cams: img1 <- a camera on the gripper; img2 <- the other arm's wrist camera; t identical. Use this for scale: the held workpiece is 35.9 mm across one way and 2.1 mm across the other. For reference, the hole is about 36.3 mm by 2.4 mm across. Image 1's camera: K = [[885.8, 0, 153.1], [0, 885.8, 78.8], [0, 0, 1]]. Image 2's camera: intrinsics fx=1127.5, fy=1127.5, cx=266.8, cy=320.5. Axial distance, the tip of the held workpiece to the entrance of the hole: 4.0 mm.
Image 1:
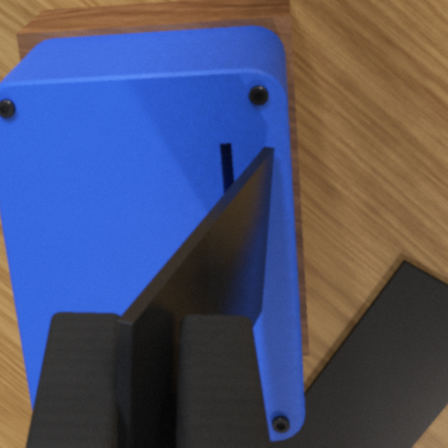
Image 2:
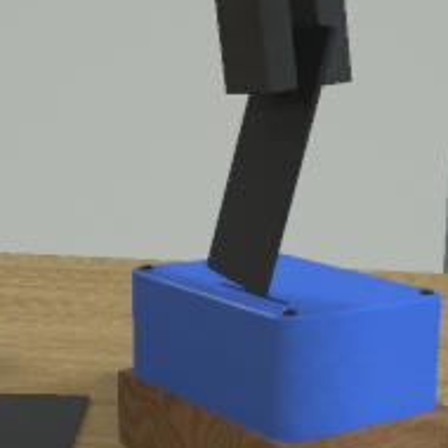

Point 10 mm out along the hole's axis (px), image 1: (229, 245)
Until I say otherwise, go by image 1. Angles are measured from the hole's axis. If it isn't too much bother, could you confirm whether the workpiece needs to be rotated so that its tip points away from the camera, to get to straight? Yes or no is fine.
No
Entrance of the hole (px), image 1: (231, 223)
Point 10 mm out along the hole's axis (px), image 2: (253, 260)
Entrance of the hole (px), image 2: (252, 293)
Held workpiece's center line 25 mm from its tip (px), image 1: (231, 279)
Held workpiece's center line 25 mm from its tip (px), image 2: (255, 201)
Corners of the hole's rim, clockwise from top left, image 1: (219, 143), (231, 142), (243, 298), (232, 298)
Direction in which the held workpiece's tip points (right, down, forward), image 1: [0.35, -0.20, 0.92]
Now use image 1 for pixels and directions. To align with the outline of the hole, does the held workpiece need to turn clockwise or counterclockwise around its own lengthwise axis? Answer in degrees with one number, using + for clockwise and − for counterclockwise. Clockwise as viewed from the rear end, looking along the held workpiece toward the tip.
-7
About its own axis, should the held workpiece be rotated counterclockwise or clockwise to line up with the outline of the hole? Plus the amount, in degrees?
7 degrees counterclockwise
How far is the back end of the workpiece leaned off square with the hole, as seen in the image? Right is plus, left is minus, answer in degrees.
-13°
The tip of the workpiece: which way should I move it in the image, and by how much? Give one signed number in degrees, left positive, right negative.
13°
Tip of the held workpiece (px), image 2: (234, 282)
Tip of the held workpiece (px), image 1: (263, 229)
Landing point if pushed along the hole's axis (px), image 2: (234, 295)
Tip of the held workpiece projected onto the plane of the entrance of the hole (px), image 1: (263, 221)
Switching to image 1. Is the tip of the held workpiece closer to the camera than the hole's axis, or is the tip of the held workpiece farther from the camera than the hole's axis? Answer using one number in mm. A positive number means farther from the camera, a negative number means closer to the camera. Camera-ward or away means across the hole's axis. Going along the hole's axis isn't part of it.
-1
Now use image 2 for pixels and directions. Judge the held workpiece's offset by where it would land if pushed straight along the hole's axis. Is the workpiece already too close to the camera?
Yes
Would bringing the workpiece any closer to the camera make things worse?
Yes
